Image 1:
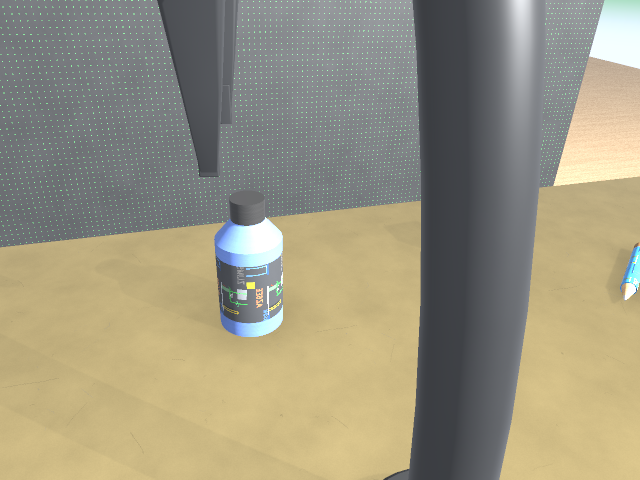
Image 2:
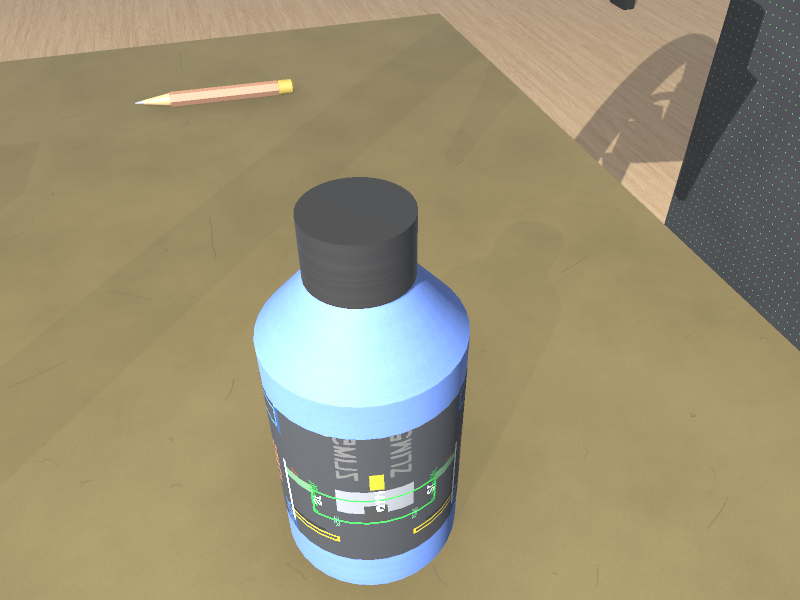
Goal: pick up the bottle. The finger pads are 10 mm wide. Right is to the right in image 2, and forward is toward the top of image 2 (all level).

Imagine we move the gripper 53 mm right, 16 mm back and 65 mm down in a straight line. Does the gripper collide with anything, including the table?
Yes
